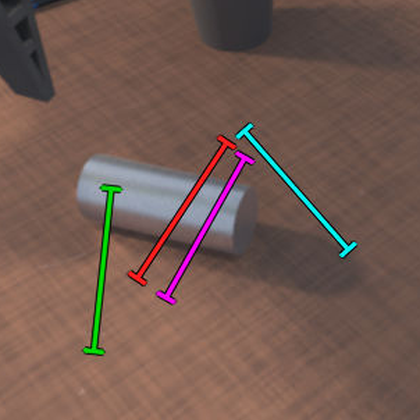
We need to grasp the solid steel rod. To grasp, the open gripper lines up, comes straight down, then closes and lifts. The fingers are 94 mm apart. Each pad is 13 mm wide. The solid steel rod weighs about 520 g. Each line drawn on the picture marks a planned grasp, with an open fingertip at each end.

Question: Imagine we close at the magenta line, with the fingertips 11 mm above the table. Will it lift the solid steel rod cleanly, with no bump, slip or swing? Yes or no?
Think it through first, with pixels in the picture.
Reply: Open fingertips: [166, 297] and [244, 157]
Way in: clear.
The fingers overlap it by 22 mm from their tips.
Width at the pads: 32 mm
Once gripped, the pads press on it head-on.
Weight: about 520 g
Center of mass: [169, 203], 20 mm horizontally from the middle of where it's gripped
The pads can hold that.
Answer: Yes
